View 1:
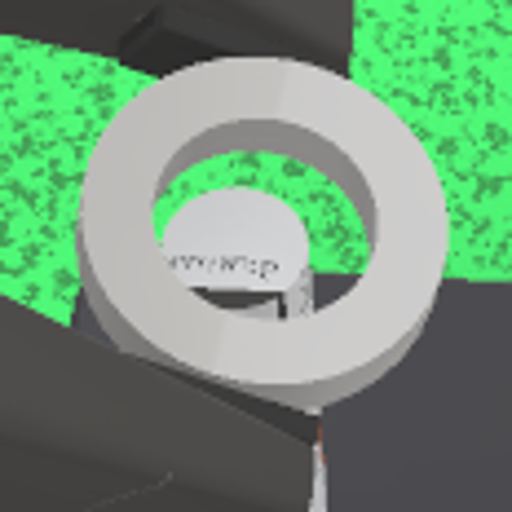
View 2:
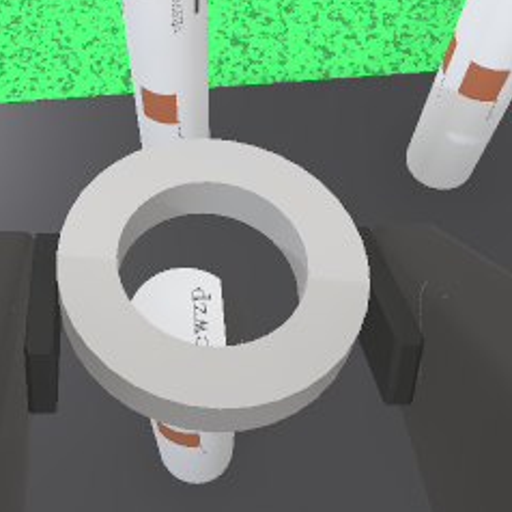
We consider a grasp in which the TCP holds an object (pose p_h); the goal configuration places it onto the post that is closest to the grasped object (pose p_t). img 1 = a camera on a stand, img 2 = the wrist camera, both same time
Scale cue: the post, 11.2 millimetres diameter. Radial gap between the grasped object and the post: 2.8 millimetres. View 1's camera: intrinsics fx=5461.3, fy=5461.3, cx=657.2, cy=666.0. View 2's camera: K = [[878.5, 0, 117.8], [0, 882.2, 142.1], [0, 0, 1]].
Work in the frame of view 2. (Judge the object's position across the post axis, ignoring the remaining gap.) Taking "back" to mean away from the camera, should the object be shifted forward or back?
forward
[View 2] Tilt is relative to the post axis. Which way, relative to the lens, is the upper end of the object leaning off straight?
Away from the lens
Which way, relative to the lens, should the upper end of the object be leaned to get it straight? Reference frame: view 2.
Toward the lens
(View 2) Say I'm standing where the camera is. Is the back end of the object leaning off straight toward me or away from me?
Away
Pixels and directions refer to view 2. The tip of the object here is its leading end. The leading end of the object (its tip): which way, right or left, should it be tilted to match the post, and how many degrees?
Right, 6°
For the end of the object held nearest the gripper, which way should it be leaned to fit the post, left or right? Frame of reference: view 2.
left
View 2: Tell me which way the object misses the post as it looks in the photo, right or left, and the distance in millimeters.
Right, 2.3 millimeters
